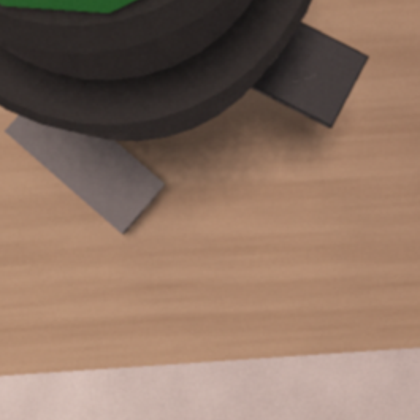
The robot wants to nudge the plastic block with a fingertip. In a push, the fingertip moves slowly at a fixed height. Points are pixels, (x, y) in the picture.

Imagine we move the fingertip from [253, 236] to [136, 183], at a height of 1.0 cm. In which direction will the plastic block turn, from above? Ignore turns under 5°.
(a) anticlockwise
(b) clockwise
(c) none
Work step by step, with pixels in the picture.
In the picture, it goes mostly left.
The center of mass is at [87, 161].
The push's line passes through the center of mass.
Pushing left, through the center of mass, slides it with almost no turn.
Answer: c
